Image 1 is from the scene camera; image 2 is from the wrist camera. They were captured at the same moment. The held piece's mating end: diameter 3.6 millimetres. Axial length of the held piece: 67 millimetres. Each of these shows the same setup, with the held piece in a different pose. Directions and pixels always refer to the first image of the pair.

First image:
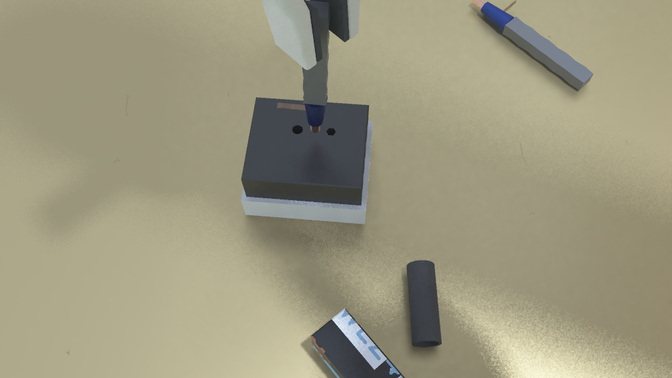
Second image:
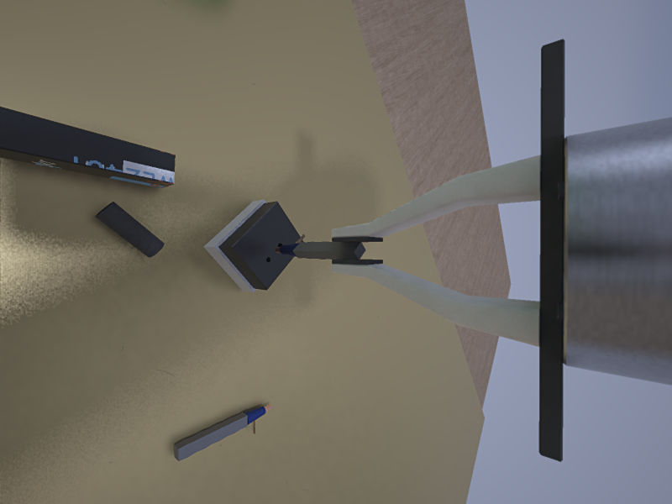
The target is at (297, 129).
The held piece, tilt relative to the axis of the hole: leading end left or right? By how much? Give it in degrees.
2° left

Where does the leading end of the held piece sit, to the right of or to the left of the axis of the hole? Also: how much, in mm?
7 mm right

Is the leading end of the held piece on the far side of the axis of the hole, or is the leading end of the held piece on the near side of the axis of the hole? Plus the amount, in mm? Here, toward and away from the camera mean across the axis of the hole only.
5 mm to the near side

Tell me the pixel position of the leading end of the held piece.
(315, 129)

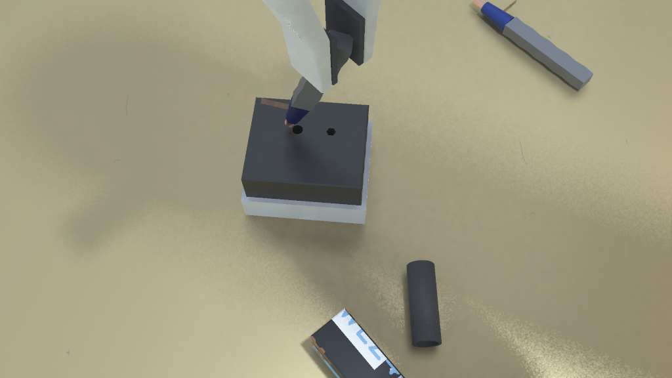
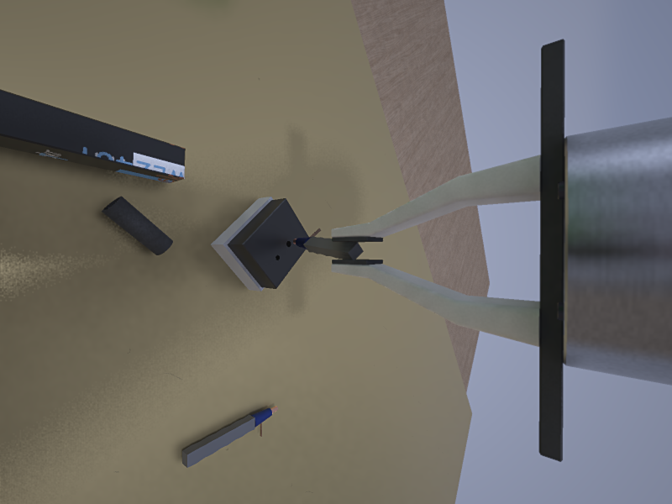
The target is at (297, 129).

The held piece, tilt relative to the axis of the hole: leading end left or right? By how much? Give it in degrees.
16° left

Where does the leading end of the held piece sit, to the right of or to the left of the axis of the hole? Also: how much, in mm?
3 mm left

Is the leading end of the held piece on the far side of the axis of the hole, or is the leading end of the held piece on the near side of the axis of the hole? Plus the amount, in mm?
1 mm to the far side

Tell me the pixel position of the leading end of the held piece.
(289, 123)

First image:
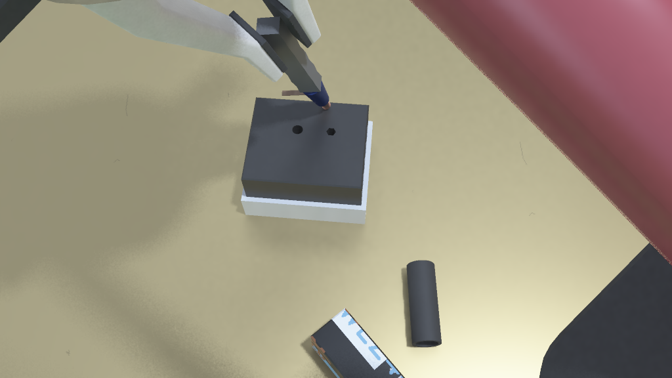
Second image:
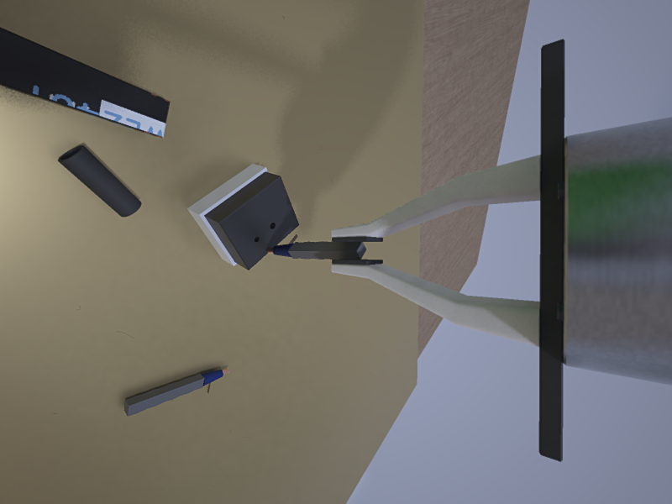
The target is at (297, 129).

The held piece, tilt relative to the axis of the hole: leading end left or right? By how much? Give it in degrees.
15° right

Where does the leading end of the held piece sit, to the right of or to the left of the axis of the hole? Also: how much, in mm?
12 mm right

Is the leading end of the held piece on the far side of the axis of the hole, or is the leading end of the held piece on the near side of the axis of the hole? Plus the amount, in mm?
9 mm to the far side

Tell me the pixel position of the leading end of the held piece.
(326, 105)

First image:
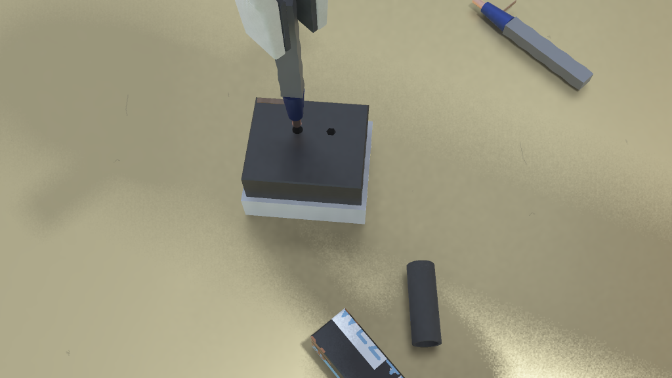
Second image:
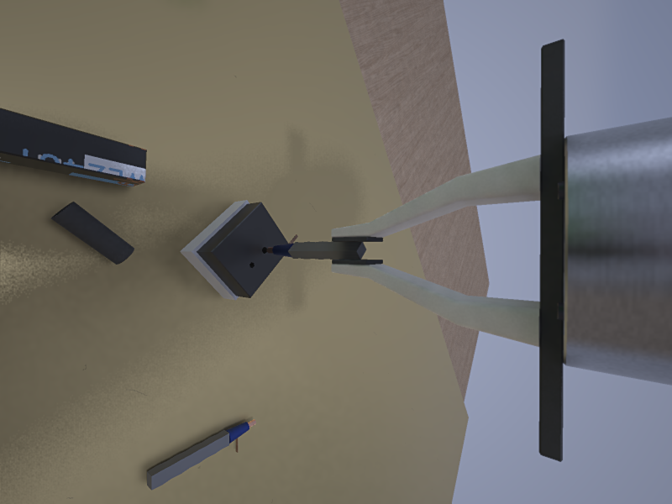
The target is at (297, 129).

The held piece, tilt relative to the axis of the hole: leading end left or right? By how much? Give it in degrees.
0°

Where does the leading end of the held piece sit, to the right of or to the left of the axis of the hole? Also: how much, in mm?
0 mm

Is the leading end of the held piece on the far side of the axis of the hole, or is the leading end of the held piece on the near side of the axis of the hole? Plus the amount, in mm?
0 mm

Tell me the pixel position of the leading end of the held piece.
(296, 124)

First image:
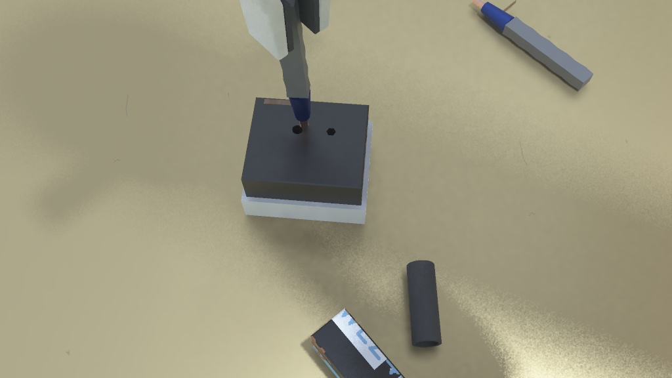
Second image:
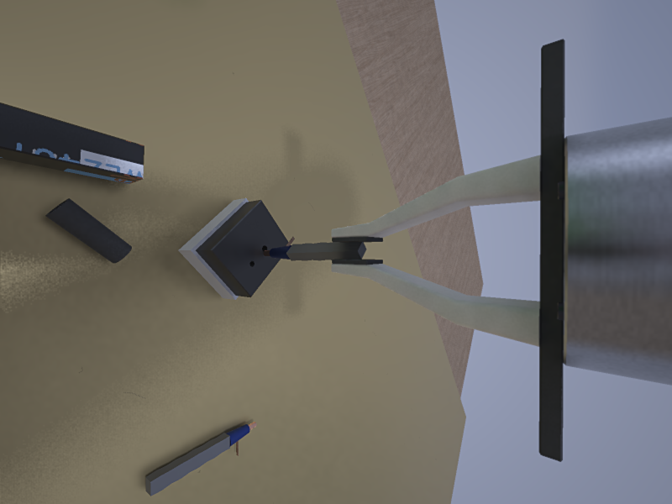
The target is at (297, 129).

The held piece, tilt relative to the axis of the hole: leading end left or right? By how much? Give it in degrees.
2° right

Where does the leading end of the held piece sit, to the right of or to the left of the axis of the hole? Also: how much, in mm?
3 mm right

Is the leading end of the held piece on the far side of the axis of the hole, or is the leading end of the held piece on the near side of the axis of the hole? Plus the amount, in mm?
1 mm to the far side

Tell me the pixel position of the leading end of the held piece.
(304, 124)
